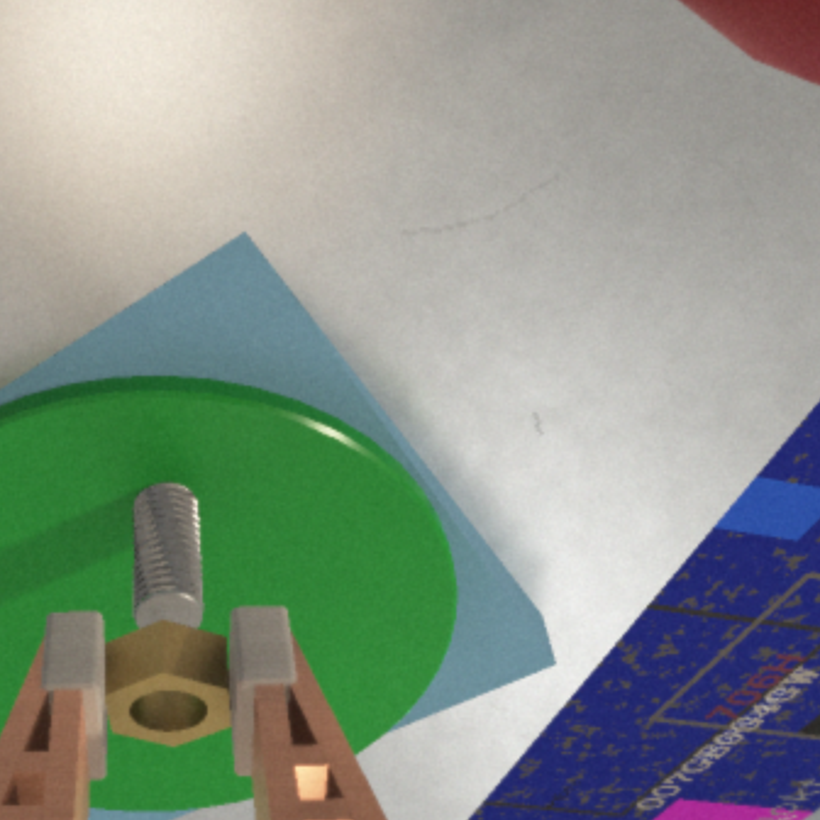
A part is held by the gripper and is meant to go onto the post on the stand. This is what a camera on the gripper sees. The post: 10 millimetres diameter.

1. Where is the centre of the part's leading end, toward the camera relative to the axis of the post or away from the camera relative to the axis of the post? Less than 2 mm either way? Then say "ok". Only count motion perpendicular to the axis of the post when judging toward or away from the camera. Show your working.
Leading end at [168, 657], post at [168, 617]
Gap along the axis ≈ 8.1 mm
Pushed straight on, it lands at [166, 614]
Its miss has a component of 3.3 px toward the camera
Scale that way ≈ 4.97 px/mm
Offset = 3.3 / 4.97 = 0.7 mm
Answer: ok
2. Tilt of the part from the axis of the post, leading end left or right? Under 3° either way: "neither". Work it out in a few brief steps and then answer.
Leading end at [168, 657]
10 mm back along its center line: [168, 721]
If it were straight, that would be at [169, 715]
The difference has a component of 1.0 px left
At about 7.69 px/mm, that's 1.0 / 7.69 = 0.1 mm
Its rear end leans asin(0.1 / 10) = 1° that way, so its leading end points right
Answer: neither
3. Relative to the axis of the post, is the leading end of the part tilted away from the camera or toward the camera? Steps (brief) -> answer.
If it were straight, the part would be seen about 48° from end-on
It's seen about 56° from end-on
Its rear end leans 56 - 48 = 8° away from the camera, so its leading end points toward the camera
Answer: toward
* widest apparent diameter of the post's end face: 69 px
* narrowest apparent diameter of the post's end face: 47 px
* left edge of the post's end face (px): [134, 618]
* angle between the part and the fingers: 17°
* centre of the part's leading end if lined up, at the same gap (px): [169, 661]
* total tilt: 7°
